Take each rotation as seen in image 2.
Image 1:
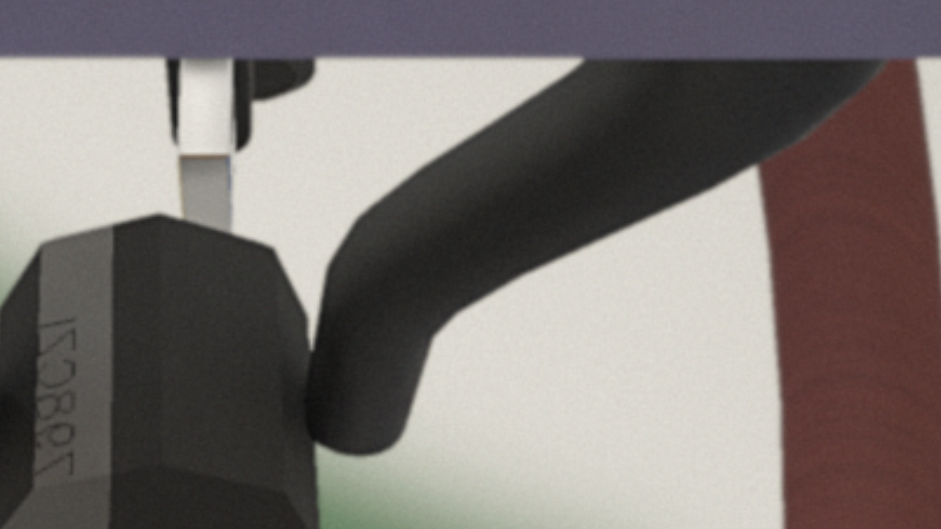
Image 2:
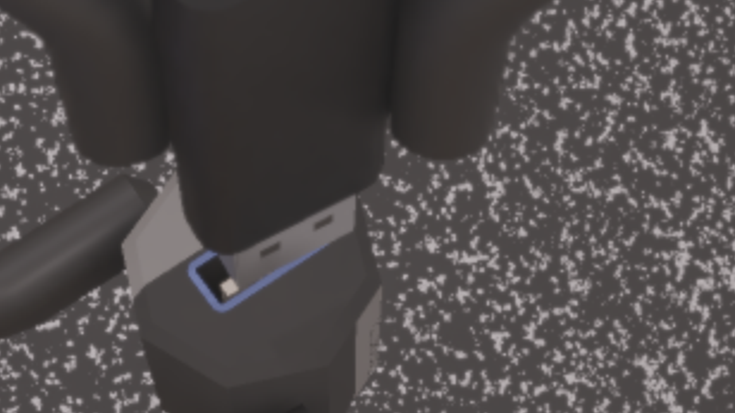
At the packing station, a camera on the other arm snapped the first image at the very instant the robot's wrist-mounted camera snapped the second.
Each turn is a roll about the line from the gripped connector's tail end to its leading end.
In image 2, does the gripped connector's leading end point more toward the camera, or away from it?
away

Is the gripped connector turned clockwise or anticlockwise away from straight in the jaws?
anticlockwise
